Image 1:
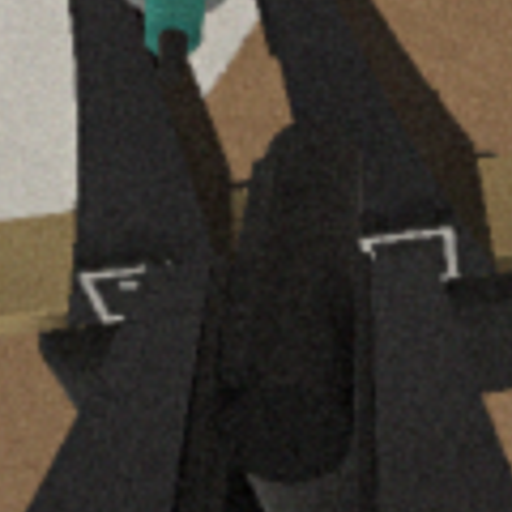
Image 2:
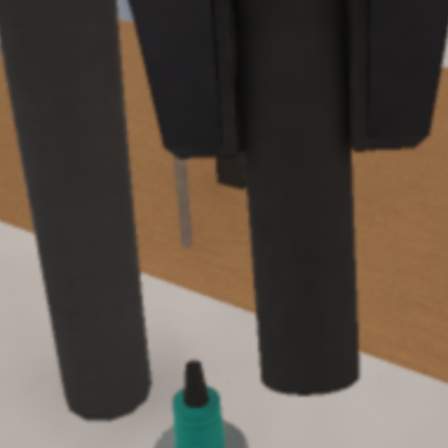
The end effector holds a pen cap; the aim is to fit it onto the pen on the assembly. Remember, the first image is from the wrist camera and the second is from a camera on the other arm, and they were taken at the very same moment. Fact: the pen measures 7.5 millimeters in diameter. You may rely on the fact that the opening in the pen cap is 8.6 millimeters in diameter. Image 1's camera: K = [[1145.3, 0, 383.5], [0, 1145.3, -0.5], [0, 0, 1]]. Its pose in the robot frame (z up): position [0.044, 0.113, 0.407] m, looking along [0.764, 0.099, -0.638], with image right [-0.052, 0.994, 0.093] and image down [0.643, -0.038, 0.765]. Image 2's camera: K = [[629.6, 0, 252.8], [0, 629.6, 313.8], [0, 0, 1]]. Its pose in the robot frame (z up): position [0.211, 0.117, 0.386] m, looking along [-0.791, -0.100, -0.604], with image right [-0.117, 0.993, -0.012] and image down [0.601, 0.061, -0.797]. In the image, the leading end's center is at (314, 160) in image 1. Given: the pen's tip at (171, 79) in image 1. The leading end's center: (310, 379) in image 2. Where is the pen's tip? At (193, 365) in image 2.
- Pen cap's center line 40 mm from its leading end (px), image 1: (286, 429)
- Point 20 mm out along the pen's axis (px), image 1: (162, 231)
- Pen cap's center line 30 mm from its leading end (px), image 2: (294, 107)
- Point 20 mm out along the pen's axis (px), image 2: (181, 230)
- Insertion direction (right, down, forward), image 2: [0.02, 0.83, 0.55]
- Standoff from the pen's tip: 6 mm
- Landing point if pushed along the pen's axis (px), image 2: (308, 416)
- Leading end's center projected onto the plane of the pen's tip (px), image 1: (311, 120)
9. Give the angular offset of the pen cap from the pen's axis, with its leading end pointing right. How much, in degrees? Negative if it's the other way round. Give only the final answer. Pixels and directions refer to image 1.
7
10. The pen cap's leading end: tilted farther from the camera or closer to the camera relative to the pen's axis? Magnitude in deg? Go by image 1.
Farther, 20 degrees
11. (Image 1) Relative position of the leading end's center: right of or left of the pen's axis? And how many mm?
Right, 16 mm
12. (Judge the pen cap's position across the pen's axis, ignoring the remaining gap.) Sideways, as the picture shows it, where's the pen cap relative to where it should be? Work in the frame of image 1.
Too far right
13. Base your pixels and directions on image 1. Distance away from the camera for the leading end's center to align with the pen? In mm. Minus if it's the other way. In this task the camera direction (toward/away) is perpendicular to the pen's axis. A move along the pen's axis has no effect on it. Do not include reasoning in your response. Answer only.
-8
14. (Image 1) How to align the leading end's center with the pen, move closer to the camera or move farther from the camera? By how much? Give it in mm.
Closer, 8 mm
